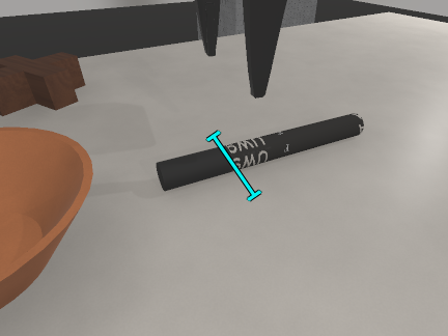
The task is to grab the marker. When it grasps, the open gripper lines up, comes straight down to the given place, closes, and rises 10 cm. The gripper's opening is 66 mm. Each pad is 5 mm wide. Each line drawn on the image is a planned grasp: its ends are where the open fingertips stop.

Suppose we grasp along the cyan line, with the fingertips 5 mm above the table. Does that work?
Yes.
